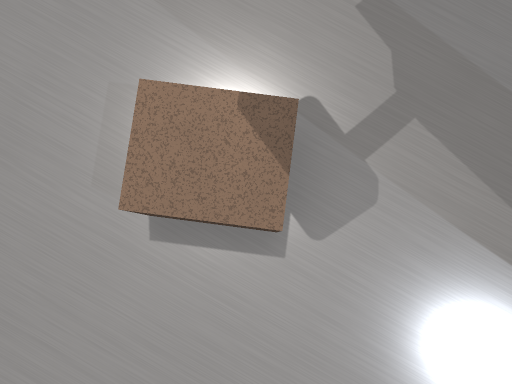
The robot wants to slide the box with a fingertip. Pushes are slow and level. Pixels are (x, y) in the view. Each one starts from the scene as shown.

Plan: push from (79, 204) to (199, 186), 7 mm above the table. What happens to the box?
It slides, and turns counterclockwise by about 25° (seen from above).

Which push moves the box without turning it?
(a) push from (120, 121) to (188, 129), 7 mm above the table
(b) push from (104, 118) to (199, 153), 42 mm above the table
(b)
